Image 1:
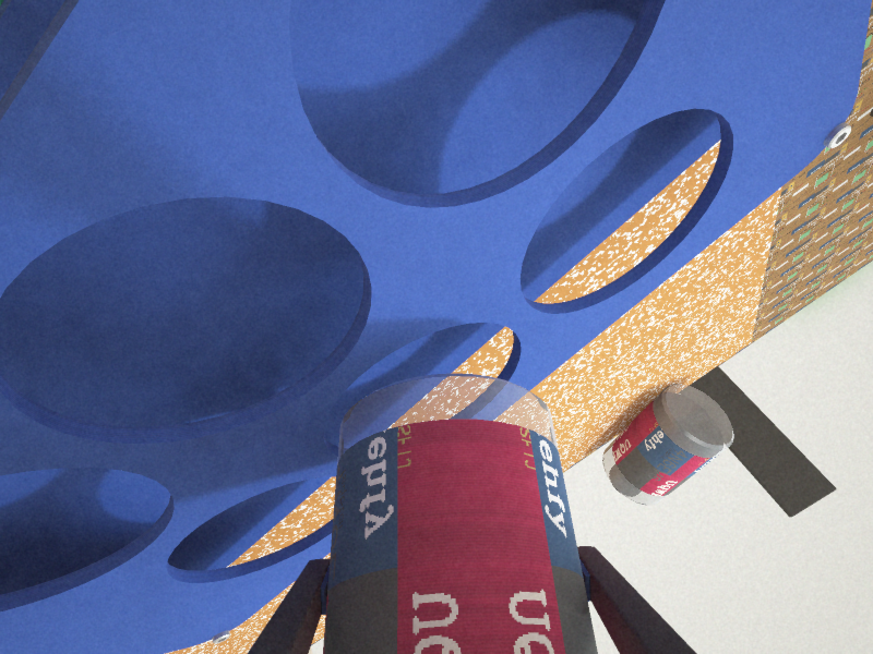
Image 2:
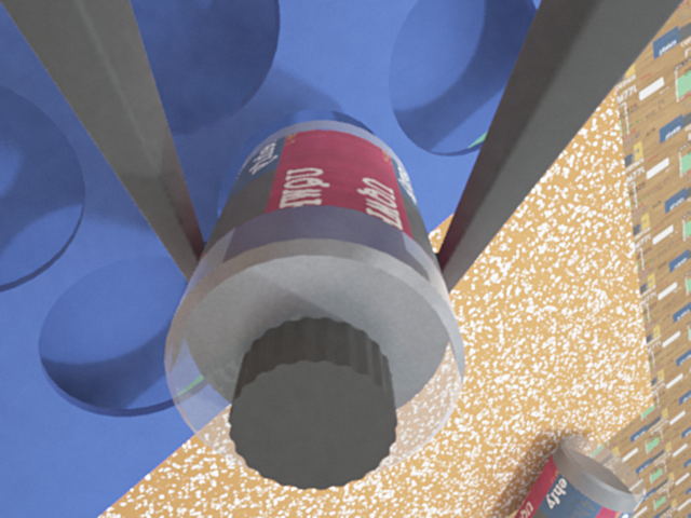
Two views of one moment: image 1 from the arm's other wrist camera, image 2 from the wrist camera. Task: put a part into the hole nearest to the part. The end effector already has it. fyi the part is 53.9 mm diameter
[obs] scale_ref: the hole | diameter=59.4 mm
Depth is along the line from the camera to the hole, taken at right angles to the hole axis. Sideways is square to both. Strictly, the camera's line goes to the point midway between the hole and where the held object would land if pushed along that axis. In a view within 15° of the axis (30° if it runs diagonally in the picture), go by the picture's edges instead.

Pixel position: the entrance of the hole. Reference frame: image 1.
[428, 398]

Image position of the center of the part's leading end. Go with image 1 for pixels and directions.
[445, 424]

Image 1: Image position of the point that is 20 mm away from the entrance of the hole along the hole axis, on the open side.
[462, 460]

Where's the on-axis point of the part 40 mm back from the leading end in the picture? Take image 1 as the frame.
[455, 594]

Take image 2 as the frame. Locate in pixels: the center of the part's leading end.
[323, 207]

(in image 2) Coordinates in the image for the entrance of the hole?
[309, 202]

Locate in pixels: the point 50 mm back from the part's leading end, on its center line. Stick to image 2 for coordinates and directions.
[319, 289]

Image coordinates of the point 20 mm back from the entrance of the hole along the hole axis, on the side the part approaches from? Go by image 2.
[335, 227]

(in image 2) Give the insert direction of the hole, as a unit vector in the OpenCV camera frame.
[-0.42, -0.43, 0.80]

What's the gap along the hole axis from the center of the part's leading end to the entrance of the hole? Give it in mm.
10.4 mm

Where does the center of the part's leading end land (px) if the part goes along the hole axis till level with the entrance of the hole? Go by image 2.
[310, 194]

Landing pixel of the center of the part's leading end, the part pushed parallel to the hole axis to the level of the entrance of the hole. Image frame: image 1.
[428, 393]

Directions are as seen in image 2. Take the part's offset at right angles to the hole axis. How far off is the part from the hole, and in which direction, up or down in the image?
1.9 mm up

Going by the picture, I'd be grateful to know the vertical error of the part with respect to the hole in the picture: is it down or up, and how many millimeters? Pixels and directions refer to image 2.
Up, 1.9 mm

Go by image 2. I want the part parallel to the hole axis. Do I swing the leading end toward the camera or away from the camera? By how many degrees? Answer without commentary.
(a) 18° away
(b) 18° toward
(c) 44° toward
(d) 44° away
b

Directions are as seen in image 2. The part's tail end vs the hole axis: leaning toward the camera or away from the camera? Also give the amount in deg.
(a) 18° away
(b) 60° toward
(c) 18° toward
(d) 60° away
c

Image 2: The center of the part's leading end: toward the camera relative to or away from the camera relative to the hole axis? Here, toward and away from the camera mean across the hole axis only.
toward

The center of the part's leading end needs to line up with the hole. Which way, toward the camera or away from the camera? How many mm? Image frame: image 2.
away, 1.8 mm

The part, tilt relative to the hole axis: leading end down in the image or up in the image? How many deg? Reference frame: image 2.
up, 17°
